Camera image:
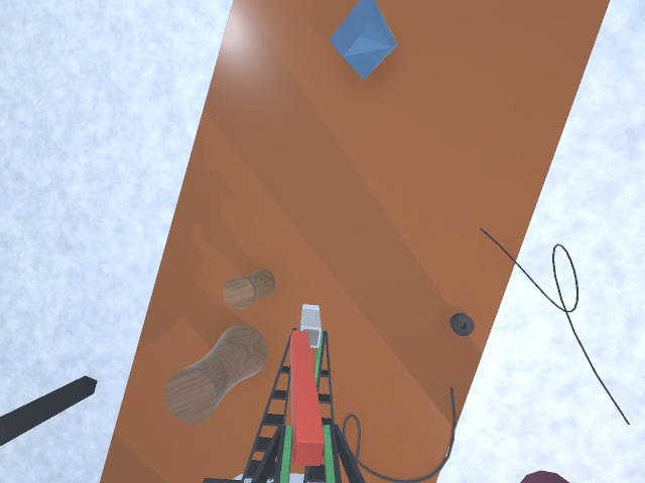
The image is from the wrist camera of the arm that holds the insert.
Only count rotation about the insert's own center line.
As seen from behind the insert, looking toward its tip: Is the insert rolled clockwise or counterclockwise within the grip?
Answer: Clockwise
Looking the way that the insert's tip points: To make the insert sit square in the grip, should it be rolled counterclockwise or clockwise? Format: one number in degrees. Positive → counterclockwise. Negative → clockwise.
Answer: 9
